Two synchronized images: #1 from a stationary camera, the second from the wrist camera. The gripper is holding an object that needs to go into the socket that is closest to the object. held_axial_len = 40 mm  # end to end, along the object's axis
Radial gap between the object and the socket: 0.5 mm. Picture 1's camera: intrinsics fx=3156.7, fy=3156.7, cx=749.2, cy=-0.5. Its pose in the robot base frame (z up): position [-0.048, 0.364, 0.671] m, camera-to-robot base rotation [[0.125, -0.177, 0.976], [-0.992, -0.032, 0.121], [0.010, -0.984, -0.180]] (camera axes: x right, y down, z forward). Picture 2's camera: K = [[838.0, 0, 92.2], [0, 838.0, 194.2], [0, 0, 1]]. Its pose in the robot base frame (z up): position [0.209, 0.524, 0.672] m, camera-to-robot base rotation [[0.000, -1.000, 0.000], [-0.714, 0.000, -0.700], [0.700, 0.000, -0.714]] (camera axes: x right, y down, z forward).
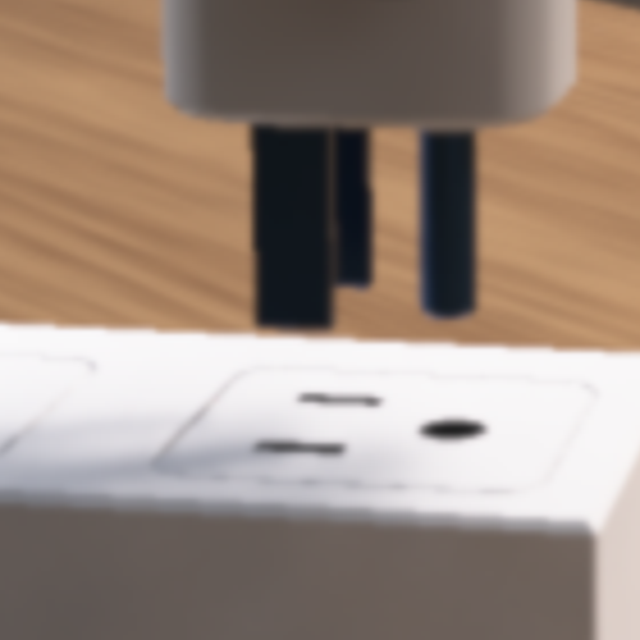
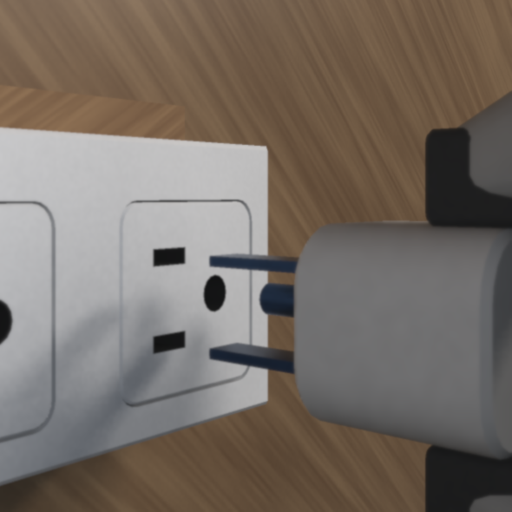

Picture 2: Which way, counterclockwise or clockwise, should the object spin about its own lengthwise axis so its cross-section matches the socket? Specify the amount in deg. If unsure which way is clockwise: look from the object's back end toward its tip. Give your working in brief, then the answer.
Across its tip, its midline runs from (243, 351) to (243, 252)
Matched to the socket, that would run from (243, 351) to (243, 252)
So it's rolled about 0°
=> 0 degrees
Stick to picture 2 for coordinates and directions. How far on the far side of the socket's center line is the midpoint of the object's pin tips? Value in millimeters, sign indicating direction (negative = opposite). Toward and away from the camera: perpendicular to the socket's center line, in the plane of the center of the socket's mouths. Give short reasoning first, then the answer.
Picture 2: tip at (243, 301), socket at (191, 296)
Picture 1: tip at (377, 310), socket at (382, 426)
Let g be the gap along the axis, d the offset away from picture 2's camera, and s the offset downward in picture 2
s ≈ 0.0 mm
In picture 2 it looks 7.5 mm out along the axis: 0.78 g + 0.62 d = 7.5
In picture 1 it looks -0.2 mm across the axis (right is positive): 0.92 d - 0.39 s = -0.2
Solving: g = 9.8 mm, d = -0.2 mm
=> -0.2
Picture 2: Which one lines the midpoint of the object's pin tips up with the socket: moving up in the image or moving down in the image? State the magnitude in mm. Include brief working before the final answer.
Tip at (243, 301), socket at (191, 296)
Gap along the axis ≈ 9.7 mm
Pushed straight in, it lands at (190, 296)
Its miss has a component of 0.3 px up in the image
Scale that way ≈ 6.58 px/mm
Offset = 0.3 / 6.58 = 0.0 mm
=> 0.0 mm
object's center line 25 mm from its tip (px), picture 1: (373, 7)
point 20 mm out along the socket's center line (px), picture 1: (379, 187)
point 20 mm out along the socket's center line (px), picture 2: (306, 309)
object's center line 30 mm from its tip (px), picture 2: (451, 325)
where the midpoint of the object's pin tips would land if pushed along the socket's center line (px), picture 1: (379, 425)
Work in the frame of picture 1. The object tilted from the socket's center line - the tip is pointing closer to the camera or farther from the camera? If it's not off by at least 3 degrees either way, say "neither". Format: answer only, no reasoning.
neither
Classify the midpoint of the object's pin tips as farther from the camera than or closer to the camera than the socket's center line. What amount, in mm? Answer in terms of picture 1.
farther, 0.1 mm
